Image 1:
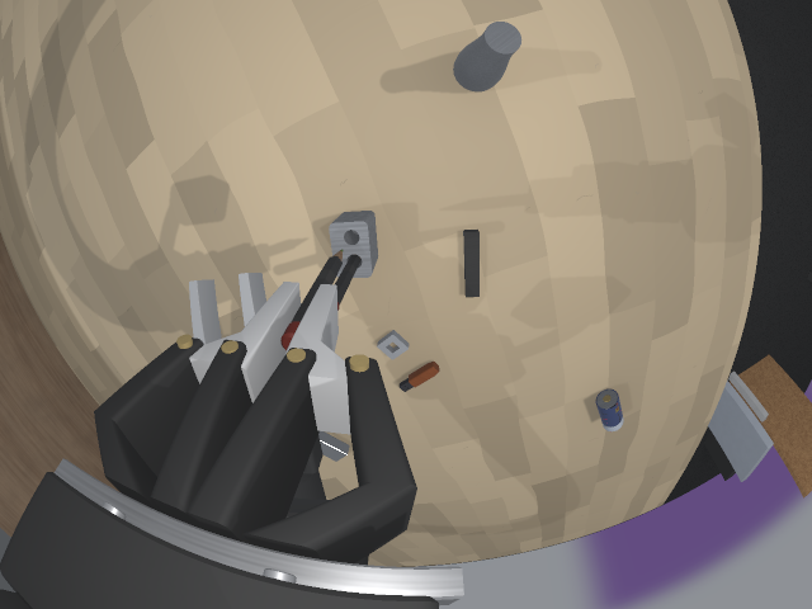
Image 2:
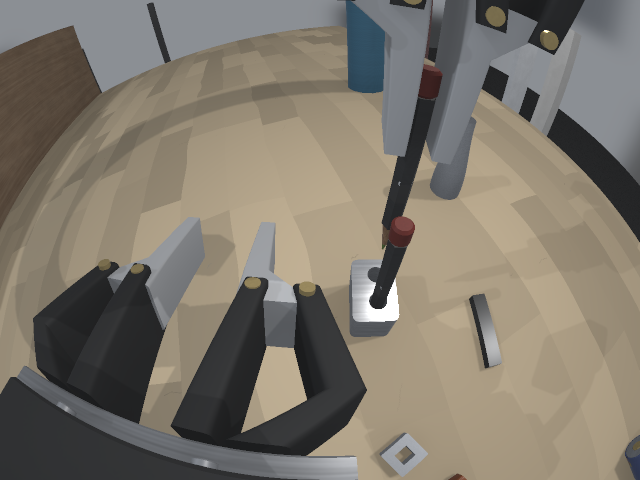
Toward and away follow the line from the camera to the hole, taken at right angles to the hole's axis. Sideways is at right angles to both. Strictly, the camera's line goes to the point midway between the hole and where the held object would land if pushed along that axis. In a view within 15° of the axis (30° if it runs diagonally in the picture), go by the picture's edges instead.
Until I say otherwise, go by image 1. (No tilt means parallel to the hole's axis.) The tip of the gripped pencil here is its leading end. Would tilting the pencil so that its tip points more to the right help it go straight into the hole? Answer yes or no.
yes

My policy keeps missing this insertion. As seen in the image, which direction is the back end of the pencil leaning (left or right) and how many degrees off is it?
Right, 2.5 degrees

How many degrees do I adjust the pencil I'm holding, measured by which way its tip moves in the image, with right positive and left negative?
2.5°
